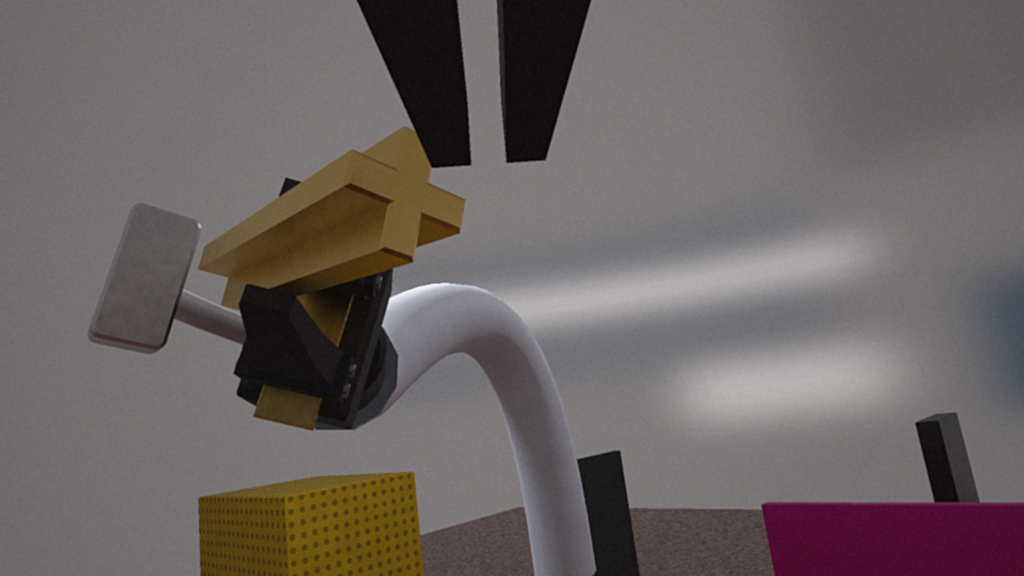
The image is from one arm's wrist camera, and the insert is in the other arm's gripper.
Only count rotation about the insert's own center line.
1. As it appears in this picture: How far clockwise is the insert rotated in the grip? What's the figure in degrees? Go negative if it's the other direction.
-5
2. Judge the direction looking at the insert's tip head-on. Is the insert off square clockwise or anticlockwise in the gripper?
anticlockwise
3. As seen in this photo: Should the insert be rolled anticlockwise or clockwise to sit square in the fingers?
clockwise
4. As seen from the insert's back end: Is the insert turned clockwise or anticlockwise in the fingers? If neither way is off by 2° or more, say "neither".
clockwise
